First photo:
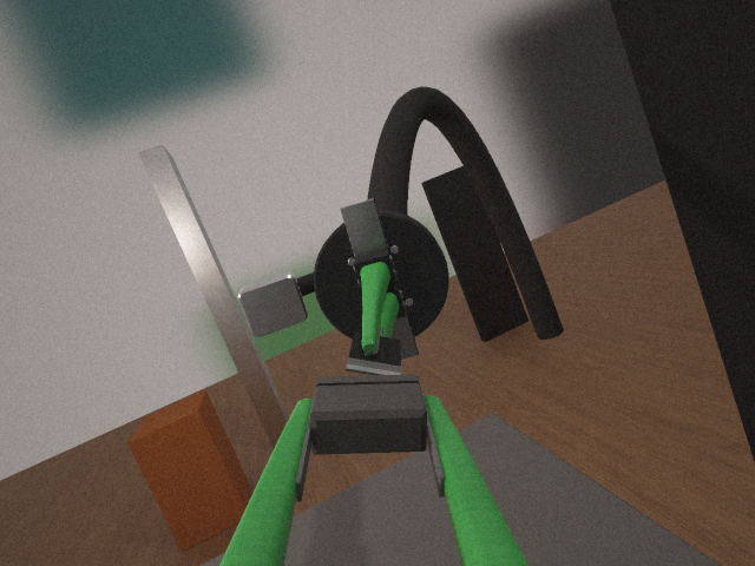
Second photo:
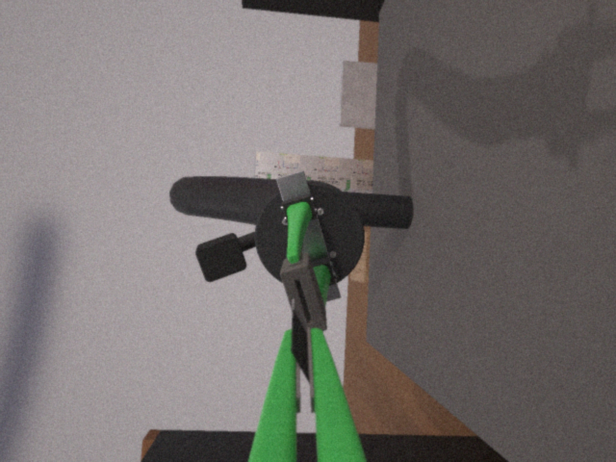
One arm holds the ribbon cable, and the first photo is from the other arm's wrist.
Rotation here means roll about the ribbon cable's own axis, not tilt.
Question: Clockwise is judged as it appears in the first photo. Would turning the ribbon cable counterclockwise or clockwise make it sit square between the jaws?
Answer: counterclockwise

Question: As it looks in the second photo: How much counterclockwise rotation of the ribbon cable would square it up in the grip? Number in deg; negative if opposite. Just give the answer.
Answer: -26
